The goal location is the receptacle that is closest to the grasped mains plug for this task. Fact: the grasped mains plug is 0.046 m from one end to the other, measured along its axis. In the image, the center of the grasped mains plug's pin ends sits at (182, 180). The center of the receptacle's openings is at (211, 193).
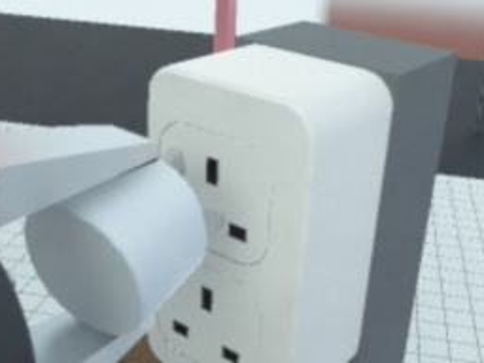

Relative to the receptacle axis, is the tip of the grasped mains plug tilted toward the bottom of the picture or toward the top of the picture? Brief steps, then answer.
Tip at (182, 180)
30 mm back along its center line: (120, 237)
If it were straight, that would be at (107, 212)
The difference has a component of 28.5 px toward the bottom of the picture
At about 3.71 px/mm, that's 28.5 / 3.71 = 7.7 mm
Its rear end leans asin(7.7 / 30) = 15° that way, so its tip points toward the top of the picture
Answer: Up
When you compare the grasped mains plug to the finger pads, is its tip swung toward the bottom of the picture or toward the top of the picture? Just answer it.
Up
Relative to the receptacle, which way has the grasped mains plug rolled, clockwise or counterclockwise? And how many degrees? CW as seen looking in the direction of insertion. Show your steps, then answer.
Across its tip, its midline runs from (145, 169) to (222, 191)
Matched to the receptacle, that would run from (145, 169) to (222, 191)
So it's rolled about 0°
Answer: 0°
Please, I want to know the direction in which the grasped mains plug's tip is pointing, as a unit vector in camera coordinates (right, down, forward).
[0.50, -0.52, 0.69]
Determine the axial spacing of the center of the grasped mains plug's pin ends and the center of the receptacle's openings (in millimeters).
9.0 mm
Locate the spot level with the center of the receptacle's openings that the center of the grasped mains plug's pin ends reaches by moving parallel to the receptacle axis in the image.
(202, 171)
